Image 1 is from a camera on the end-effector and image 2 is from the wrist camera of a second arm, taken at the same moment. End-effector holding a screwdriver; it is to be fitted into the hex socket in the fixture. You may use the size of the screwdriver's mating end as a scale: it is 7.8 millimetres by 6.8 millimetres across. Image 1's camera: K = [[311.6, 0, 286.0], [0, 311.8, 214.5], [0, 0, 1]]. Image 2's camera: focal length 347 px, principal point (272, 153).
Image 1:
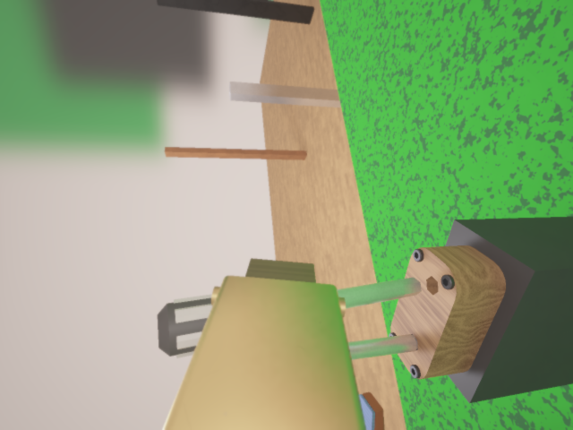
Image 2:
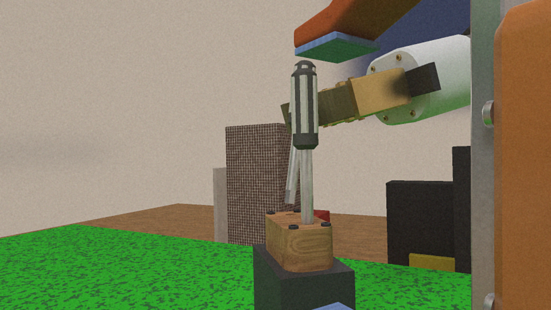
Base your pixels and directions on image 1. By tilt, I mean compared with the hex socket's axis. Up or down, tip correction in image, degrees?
Down 3.9°
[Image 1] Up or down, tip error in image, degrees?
Up 3.9°
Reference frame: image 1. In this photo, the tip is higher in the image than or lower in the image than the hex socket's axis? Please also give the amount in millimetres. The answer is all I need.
0 mm
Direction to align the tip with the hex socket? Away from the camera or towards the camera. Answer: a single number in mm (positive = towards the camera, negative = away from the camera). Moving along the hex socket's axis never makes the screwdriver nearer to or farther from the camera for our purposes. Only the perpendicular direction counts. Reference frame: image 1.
+1
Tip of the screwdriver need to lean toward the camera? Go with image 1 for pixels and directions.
Yes
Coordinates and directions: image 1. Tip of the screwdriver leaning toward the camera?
No
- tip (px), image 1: (415, 285)
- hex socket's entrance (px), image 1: (432, 285)
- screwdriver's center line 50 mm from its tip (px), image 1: (315, 303)
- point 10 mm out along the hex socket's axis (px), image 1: (412, 287)
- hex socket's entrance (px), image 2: (290, 214)
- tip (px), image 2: (289, 203)
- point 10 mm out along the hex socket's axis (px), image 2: (290, 200)
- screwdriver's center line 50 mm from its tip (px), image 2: (297, 135)
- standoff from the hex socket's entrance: 8 mm
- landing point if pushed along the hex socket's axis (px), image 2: (289, 214)
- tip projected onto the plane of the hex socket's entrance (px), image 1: (430, 284)
